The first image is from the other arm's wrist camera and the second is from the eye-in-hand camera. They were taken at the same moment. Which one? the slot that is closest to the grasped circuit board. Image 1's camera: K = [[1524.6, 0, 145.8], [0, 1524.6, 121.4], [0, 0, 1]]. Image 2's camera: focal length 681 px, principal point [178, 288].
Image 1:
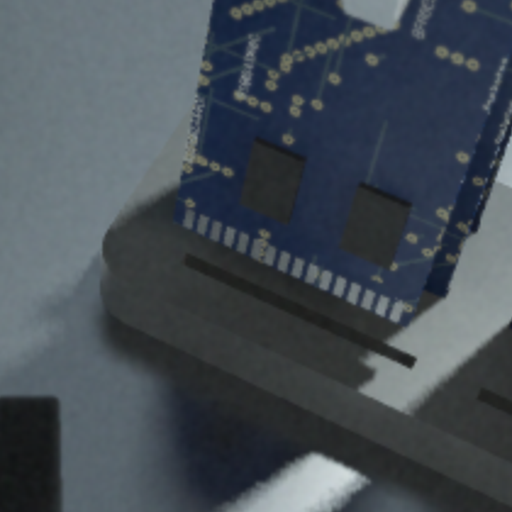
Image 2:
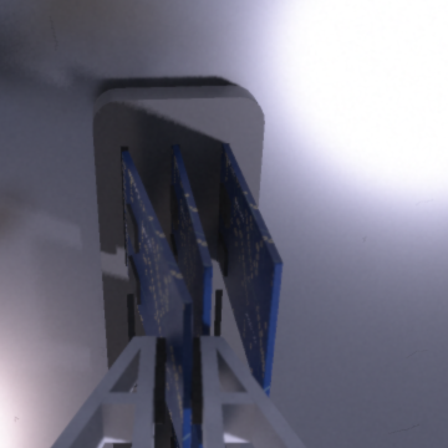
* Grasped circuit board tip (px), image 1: [289, 271]
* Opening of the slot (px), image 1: [296, 309]
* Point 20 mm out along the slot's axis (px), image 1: [316, 223]
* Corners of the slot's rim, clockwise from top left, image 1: [186, 252], [417, 357], [411, 369], [180, 263]
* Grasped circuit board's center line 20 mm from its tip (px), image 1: [317, 167]
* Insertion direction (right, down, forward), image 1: [-0.05, 0.64, 0.77]
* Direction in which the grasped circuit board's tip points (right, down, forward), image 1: [-0.11, 0.71, 0.70]
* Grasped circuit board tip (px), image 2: [127, 215]
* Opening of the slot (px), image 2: [127, 209]
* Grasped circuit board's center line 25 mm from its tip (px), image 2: [145, 266]
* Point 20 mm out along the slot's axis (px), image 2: [130, 246]
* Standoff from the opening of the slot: 8 mm
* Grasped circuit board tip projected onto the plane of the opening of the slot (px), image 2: [126, 202]
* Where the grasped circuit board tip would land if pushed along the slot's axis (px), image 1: [282, 303]
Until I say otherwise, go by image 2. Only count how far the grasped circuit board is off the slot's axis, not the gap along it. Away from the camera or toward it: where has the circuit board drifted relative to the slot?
Toward it
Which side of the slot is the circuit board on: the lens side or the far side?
the lens side
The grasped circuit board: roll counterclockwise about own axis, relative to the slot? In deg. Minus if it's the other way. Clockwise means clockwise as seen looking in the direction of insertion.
0
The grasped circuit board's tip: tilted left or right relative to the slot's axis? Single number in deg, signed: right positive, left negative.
-7
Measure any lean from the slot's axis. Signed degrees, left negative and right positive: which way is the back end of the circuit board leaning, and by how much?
+7°
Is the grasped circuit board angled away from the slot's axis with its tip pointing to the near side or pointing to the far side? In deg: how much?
Near side, 1°
